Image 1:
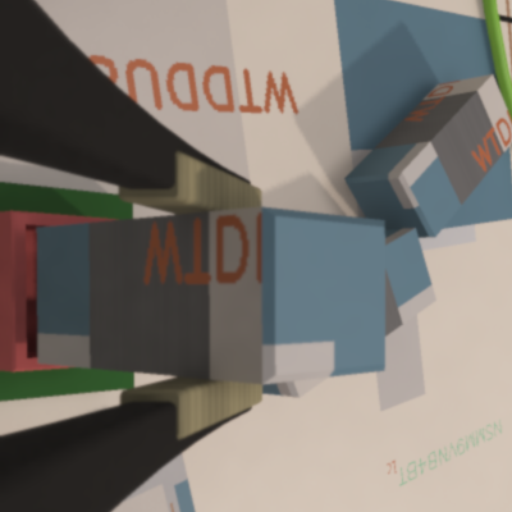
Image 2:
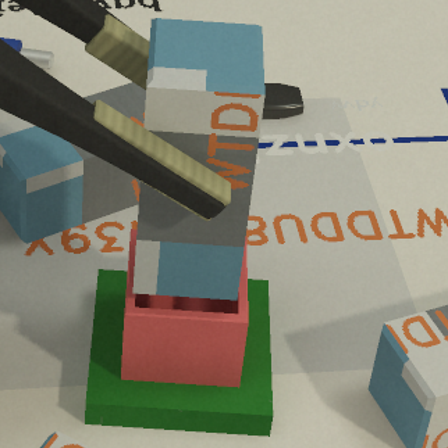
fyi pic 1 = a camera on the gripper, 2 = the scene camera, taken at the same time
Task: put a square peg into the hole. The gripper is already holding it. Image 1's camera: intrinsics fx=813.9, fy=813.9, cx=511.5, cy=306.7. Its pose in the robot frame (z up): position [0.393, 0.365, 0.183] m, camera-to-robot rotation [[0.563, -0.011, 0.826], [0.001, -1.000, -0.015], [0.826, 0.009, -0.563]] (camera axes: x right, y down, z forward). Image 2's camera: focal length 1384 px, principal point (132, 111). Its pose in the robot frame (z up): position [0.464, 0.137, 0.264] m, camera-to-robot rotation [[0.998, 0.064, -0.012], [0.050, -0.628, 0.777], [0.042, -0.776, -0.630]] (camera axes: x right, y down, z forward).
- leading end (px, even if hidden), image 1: (100, 295)
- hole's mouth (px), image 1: (92, 291)
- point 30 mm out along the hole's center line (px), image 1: (188, 291)
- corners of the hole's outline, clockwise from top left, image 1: (25, 224), (150, 232), (151, 350), (26, 358)
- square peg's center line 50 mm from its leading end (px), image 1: (280, 295)
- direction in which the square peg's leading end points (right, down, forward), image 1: [-0.83, -0.01, 0.56]
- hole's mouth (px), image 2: (187, 273)
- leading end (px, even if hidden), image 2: (185, 263)
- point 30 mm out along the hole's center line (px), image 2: (196, 178)
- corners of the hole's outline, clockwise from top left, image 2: (139, 234), (237, 241), (238, 314), (134, 307)
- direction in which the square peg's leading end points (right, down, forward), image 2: [-0.05, 0.78, 0.63]
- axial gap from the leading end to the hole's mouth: 4 mm
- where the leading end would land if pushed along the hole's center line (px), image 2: (184, 275)
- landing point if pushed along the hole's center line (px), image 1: (88, 295)
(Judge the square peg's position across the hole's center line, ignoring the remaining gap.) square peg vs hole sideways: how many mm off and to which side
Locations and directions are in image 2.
1 mm, left
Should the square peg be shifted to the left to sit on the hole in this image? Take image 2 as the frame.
No
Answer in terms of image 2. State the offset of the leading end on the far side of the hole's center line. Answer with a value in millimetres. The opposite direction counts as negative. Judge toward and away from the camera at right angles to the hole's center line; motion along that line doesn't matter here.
-1
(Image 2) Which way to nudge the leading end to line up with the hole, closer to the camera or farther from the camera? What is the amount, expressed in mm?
farther, 1 mm
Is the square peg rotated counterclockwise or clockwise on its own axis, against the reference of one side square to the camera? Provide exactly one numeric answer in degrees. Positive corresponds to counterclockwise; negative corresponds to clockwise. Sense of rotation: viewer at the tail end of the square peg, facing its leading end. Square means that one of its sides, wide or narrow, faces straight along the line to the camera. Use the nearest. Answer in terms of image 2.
3
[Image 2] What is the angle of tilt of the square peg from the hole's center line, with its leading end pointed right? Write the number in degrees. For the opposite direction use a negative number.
0
